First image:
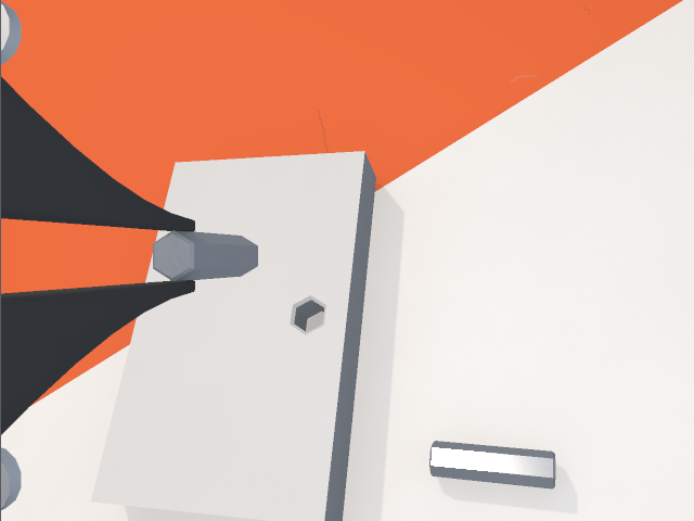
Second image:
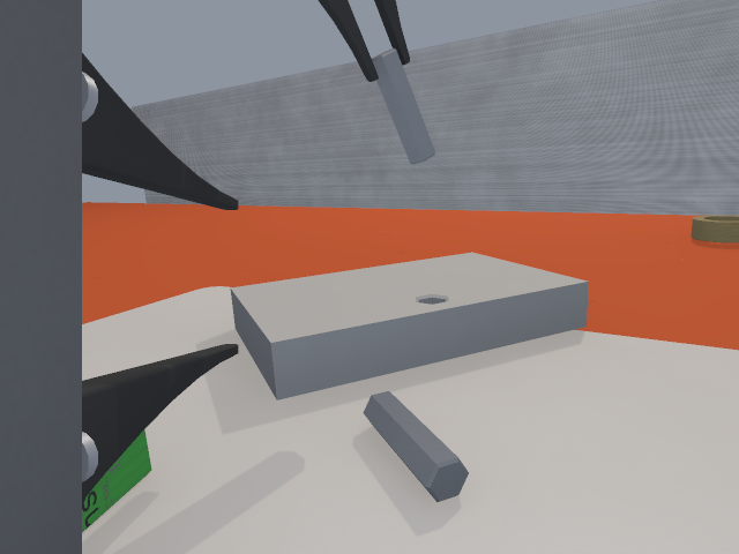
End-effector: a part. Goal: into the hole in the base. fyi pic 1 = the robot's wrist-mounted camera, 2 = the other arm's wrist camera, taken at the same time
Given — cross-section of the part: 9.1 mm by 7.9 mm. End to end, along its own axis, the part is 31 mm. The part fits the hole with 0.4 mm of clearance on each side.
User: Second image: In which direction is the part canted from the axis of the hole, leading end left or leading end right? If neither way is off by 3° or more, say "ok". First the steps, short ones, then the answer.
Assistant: Leading end at (423, 158)
30 mm back along its center line: (383, 58)
If it were straight, that would be at (419, 50)
The difference has a component of 35.3 px left
At about 3.57 px/mm, that's 35.3 / 3.57 = 9.9 mm
Its top leans asin(9.9 / 30) = 19° that way, so its leading end points right
Final answer: Right

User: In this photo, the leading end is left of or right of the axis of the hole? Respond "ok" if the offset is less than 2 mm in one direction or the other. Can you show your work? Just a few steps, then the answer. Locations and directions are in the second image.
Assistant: Leading end at (423, 158), hole at (431, 299)
Gap along the axis ≈ 44.1 mm
Pushed straight in, it lands at (427, 299)
Its miss has a component of 4.7 px left
Scale that way ≈ 3.15 px/mm
Offset = 4.7 / 3.15 = 1.5 mm
Final answer: ok

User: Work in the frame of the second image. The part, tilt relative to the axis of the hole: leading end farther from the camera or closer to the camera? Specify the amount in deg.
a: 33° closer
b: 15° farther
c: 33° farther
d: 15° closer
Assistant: b
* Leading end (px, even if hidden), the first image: (242, 256)
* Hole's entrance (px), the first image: (308, 314)
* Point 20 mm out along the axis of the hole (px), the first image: (283, 289)
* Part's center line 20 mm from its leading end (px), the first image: (201, 256)
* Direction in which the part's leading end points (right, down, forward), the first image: [0.22, 0.00, 0.98]
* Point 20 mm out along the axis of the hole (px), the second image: (430, 237)
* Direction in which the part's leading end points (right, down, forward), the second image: [0.40, 0.82, 0.41]
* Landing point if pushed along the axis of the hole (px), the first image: (305, 319)

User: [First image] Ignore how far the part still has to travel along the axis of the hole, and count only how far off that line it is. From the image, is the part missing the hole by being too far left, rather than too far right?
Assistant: Yes

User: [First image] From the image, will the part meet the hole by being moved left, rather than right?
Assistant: No
